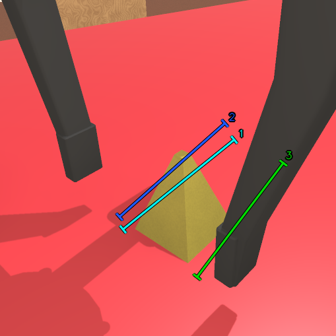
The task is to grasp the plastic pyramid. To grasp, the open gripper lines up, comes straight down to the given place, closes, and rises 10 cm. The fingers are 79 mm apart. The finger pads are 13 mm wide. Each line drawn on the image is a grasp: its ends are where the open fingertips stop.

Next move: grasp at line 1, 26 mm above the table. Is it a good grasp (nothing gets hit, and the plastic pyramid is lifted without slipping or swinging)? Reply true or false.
true
